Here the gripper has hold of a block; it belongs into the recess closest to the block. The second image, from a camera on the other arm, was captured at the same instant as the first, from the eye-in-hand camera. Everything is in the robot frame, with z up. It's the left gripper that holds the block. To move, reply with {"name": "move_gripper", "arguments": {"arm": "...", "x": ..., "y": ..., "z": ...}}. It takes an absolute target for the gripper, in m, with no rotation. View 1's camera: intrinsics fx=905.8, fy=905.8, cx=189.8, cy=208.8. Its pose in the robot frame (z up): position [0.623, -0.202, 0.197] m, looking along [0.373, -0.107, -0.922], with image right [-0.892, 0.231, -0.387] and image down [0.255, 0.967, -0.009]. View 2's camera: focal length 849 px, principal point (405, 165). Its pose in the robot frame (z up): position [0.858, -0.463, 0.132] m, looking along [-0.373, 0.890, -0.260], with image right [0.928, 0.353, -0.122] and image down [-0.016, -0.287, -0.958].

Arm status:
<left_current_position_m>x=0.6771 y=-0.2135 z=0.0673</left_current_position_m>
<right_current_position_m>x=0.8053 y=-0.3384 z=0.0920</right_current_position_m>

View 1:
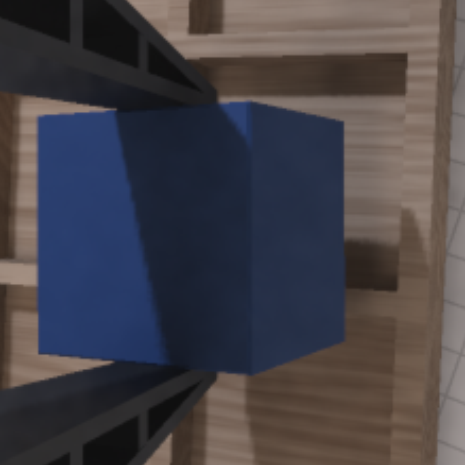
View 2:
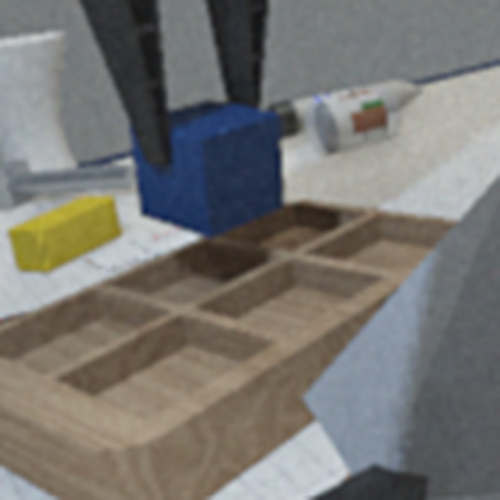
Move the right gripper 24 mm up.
{"name": "move_gripper", "arguments": {"arm": "right", "x": 0.8053, "y": -0.3384, "z": 0.1160}}
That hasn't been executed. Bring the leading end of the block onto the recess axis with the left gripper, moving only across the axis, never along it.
{"name": "move_gripper", "arguments": {"arm": "left", "x": 0.6723, "y": -0.2244, "z": 0.0673}}
